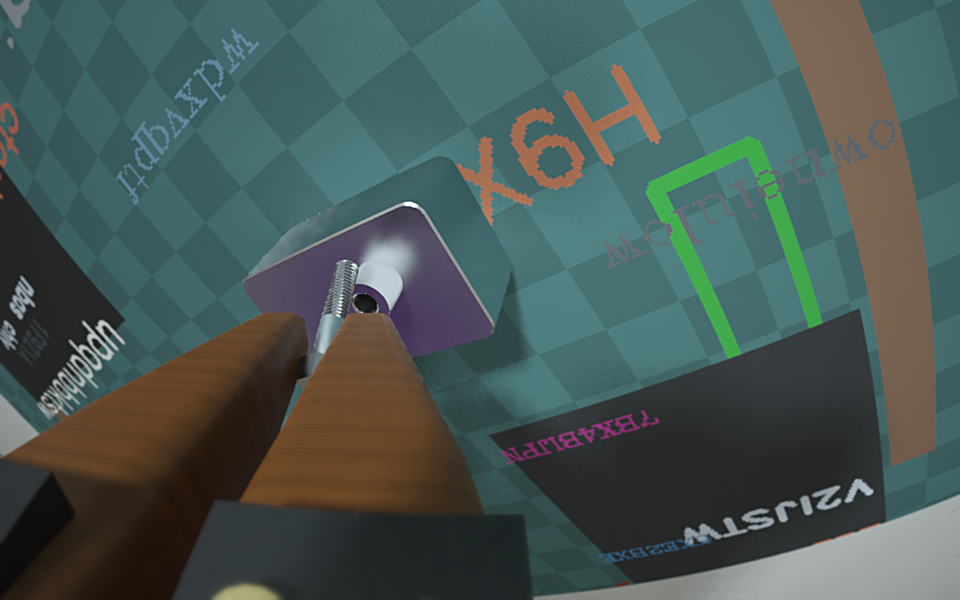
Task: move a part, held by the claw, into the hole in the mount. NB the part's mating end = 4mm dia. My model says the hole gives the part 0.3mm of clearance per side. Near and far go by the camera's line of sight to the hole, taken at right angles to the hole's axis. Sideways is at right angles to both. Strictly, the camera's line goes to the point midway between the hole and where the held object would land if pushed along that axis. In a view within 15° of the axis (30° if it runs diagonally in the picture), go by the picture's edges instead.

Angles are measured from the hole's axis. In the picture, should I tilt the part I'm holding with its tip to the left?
No
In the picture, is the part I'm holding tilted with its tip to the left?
Yes
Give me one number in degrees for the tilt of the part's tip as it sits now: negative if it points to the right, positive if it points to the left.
+15°
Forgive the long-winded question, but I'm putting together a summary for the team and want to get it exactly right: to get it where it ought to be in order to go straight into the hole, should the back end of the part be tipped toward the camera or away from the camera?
Toward
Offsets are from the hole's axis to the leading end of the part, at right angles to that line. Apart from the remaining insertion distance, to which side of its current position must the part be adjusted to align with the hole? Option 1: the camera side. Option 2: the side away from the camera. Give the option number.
2
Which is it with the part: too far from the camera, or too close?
Too close to the camera, 6.8 mm.
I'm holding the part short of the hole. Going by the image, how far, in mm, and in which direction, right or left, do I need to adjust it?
6.0 mm, right
